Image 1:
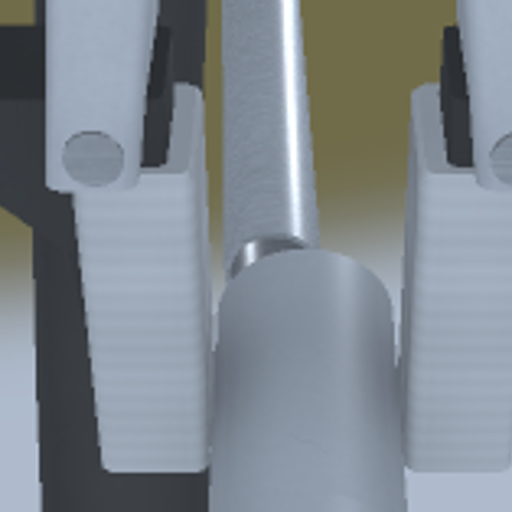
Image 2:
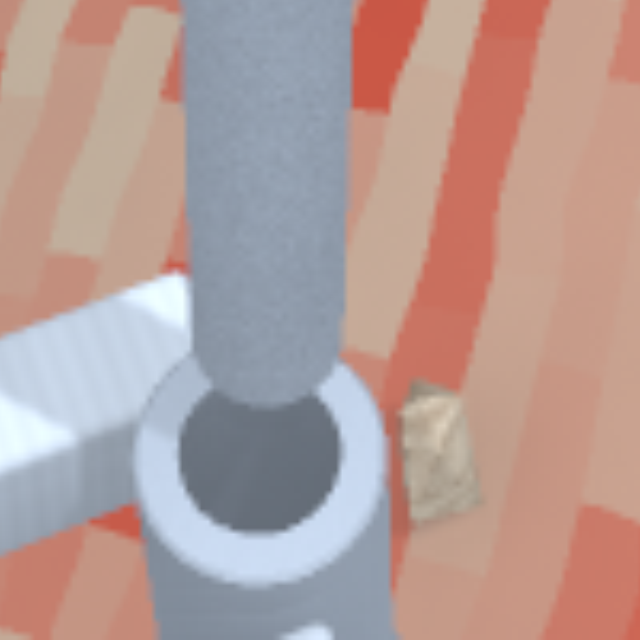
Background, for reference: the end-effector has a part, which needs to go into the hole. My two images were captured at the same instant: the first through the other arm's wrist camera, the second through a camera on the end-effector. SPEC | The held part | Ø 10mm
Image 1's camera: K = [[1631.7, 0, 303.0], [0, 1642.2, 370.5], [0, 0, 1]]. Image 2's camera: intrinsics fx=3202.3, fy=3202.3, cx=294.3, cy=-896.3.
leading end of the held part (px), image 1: (273, 272)
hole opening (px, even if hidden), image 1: (305, 315)
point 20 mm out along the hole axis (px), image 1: (303, 190)
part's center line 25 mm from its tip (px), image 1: (267, 141)
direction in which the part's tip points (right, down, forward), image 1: [0.04, 0.64, -0.77]
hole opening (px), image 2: (259, 451)
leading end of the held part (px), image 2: (267, 333)
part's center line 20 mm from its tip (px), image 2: (267, 164)
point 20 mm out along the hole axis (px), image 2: (246, 309)
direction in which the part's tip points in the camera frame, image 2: [-0.01, 0.76, 0.65]
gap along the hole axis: 9.1 mm
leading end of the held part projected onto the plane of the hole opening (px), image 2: (272, 396)
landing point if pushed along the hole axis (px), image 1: (272, 332)

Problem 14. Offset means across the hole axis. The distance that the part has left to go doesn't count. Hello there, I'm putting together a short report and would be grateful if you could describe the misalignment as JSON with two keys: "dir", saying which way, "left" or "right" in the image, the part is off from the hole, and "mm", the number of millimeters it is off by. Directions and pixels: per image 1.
{"dir": "left", "mm": 3.1}

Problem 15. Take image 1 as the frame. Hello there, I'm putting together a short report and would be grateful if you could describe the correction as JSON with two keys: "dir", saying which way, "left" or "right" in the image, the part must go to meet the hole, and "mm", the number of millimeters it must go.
{"dir": "right", "mm": 3.1}

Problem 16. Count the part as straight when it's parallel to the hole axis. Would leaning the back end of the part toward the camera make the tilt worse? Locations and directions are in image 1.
No

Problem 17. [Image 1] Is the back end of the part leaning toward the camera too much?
No

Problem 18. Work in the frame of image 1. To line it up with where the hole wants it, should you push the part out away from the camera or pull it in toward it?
Pull in

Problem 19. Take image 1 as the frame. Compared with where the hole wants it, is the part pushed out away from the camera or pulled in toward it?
Pushed out

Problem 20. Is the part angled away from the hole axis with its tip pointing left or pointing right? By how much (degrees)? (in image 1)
2° right

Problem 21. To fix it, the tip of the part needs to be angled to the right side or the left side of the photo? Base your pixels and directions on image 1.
It needs to be angled to the left side.

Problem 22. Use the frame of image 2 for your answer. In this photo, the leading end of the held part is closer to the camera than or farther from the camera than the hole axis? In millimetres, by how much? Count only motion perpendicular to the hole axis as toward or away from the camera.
3.7 mm farther
